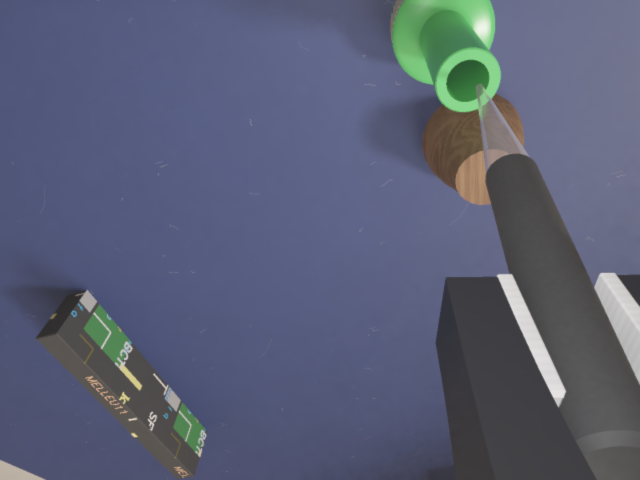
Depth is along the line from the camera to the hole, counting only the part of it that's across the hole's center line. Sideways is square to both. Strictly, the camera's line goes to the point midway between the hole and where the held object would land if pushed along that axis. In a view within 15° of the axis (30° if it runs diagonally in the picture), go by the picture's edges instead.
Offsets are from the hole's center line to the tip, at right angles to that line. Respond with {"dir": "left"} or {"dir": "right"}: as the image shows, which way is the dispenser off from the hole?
{"dir": "right"}
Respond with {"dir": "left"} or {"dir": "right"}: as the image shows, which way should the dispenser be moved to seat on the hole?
{"dir": "left"}
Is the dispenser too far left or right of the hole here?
right
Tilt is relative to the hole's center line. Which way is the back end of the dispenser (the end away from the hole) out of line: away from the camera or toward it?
Toward it
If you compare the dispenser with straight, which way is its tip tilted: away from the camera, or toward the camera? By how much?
Away from the camera, 2 degrees
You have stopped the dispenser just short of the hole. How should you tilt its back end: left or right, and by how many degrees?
Right, 3°
